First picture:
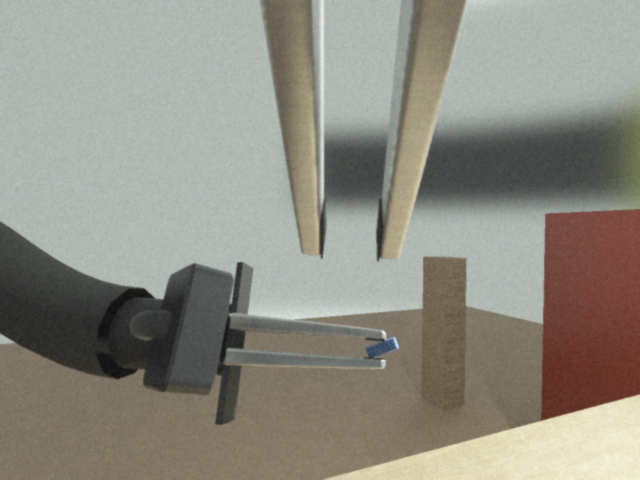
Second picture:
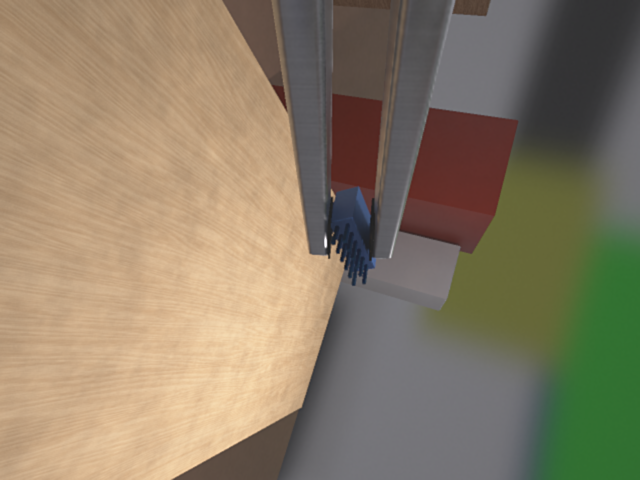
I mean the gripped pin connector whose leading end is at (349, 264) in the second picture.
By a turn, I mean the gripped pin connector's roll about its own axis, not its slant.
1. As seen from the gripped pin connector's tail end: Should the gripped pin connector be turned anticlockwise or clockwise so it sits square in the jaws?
Anticlockwise
